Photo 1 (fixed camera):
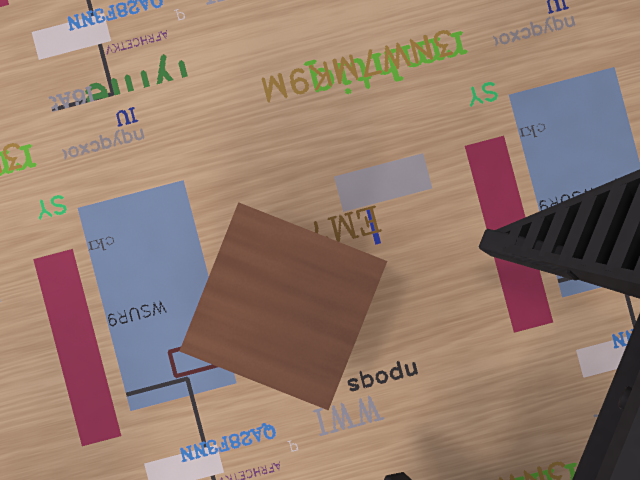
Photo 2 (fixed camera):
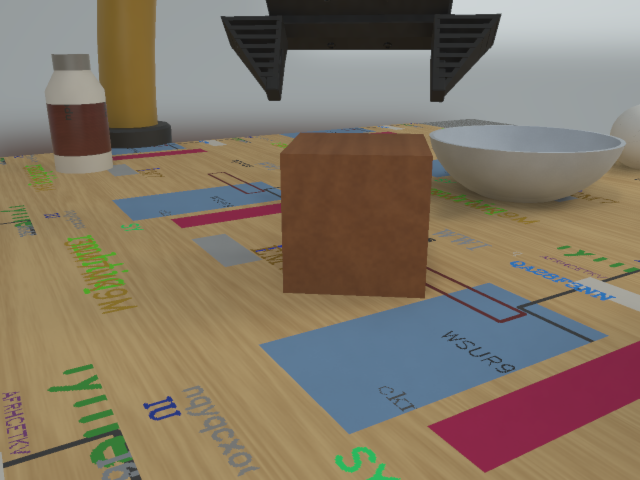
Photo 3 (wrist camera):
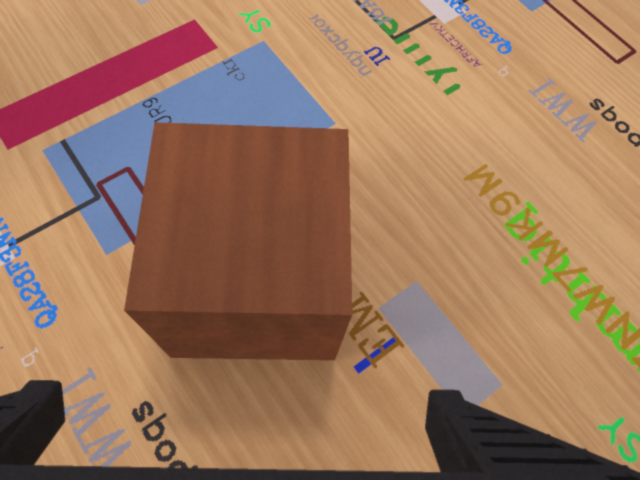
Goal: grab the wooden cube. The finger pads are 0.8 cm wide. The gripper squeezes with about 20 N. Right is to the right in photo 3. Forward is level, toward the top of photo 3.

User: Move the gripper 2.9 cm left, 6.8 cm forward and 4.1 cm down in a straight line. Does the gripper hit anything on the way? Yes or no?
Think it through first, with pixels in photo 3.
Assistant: Path of the gripper's tip: [248, 405] to [182, 216]
Height above the table: 7.9 cm to 3.8 cm
After 4.3 cm, a finger hits the wooden cube at [350, 317].
Answer: Yes
